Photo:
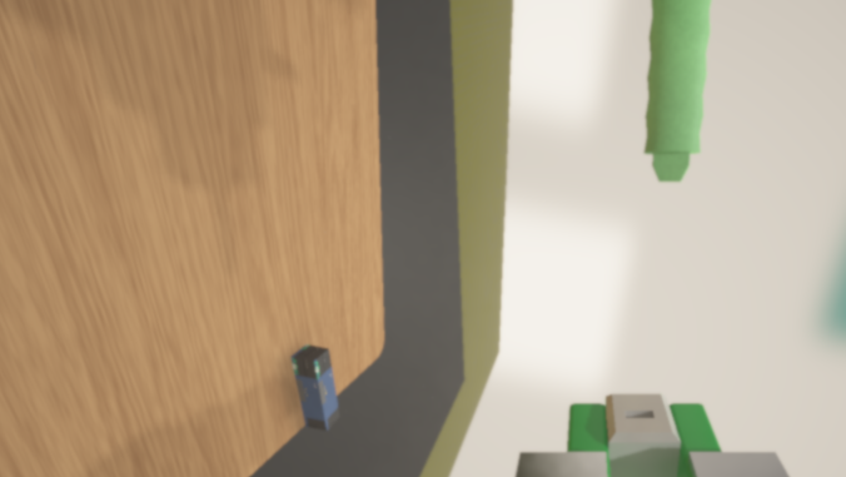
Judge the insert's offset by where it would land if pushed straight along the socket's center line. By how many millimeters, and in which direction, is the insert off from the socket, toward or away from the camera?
2.7 mm toward the camera
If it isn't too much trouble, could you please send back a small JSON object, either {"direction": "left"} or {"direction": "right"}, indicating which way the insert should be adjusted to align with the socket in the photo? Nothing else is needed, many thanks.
{"direction": "left"}
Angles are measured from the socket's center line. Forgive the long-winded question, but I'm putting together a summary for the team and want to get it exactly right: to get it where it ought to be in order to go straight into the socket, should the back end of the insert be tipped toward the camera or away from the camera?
Toward
